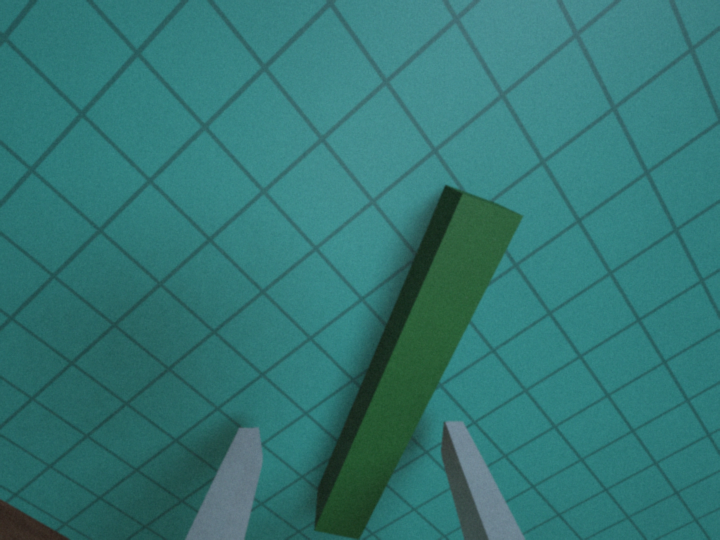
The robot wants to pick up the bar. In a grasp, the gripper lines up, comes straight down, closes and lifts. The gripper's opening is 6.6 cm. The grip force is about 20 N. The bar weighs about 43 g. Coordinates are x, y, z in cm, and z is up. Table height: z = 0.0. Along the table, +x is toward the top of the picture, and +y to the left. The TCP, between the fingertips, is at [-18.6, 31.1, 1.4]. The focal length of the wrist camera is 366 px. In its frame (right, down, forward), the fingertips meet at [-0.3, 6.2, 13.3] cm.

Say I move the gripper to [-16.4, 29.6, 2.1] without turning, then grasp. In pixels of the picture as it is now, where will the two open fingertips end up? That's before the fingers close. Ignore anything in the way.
[295, 404] and [495, 398]

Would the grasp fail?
Yes
